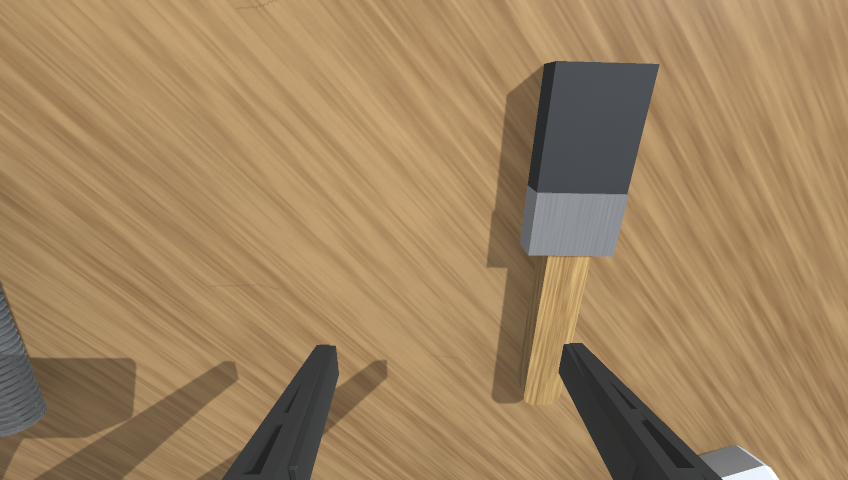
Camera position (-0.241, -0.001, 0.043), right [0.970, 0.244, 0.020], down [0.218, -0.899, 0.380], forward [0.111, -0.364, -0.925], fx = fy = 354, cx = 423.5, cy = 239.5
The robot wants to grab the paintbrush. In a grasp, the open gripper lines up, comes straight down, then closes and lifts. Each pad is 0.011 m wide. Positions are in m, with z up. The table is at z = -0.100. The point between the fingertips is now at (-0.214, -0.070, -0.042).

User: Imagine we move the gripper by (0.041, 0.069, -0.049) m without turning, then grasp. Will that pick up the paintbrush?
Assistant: Yes.
